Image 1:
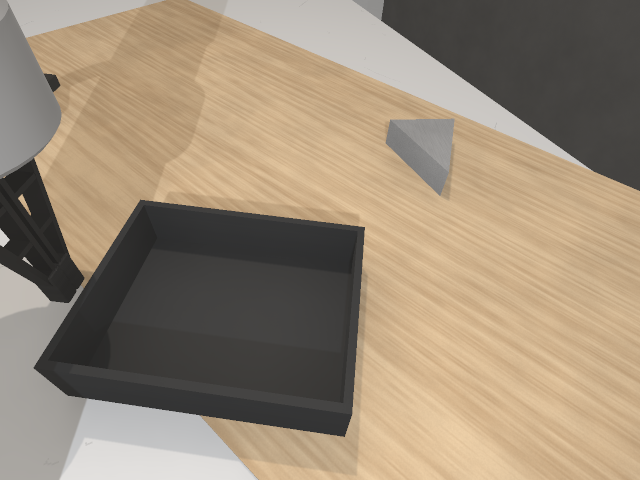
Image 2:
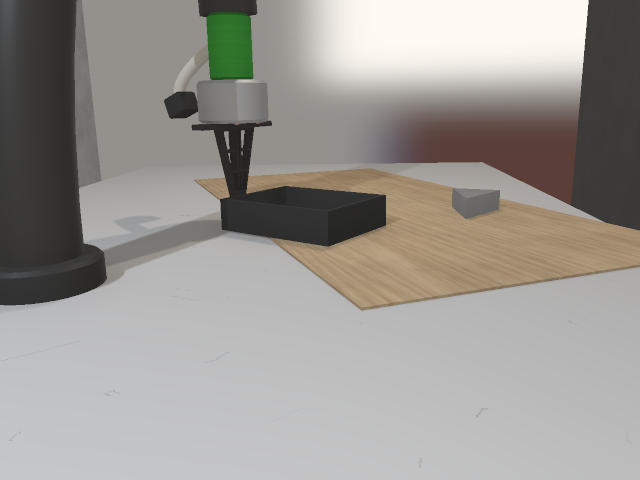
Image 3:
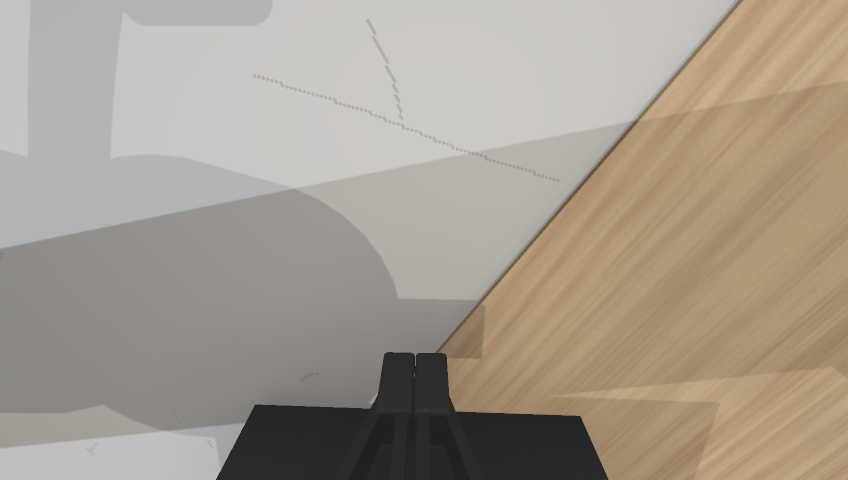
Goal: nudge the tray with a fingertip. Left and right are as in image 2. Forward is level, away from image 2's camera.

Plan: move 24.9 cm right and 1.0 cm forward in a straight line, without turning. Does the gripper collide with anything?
Yes
